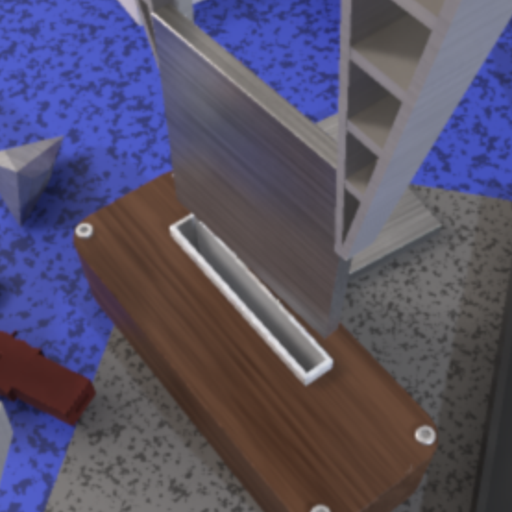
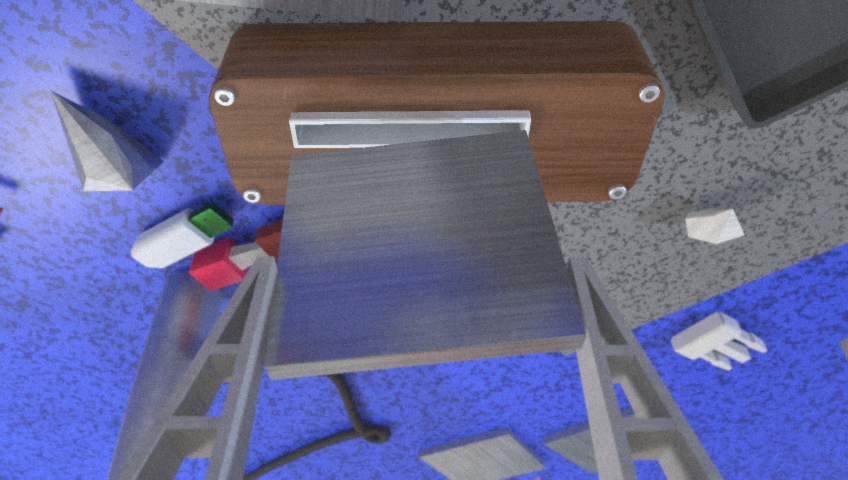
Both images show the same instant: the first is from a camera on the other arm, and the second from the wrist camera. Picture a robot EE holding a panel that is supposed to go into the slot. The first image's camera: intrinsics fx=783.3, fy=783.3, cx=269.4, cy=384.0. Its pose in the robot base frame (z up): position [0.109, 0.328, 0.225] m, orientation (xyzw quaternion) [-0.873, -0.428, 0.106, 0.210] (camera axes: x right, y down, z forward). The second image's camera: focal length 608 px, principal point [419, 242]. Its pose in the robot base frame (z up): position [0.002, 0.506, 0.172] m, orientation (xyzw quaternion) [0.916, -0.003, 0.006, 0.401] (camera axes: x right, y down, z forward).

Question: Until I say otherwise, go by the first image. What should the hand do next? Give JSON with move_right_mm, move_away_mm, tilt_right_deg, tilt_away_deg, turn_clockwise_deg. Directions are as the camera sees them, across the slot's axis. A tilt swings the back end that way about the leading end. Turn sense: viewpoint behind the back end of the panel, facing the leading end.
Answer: {"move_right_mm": -2.4, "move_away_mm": -2.1, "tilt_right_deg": -1, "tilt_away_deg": 2, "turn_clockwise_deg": 5}
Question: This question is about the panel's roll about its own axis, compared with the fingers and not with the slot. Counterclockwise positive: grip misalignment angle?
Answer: +5°
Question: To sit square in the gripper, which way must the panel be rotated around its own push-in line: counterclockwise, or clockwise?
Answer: It must be rotated clockwise, by 5 degrees.
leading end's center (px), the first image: [254, 261]
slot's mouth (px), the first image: [247, 290]
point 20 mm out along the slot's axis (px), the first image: [245, 248]
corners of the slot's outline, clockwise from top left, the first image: [175, 227], [194, 215], [326, 359], [306, 373]
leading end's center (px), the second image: [409, 149]
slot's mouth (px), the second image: [410, 134]
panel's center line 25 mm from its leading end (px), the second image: [414, 215]
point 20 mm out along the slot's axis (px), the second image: [410, 181]
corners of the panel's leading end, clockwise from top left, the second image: [291, 154], [525, 129], [525, 144], [295, 169]
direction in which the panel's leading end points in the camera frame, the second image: [-0.06, -0.73, 0.68]
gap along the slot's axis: 11.0 mm
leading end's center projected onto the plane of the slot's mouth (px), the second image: [409, 124]
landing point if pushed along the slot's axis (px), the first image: [255, 283]
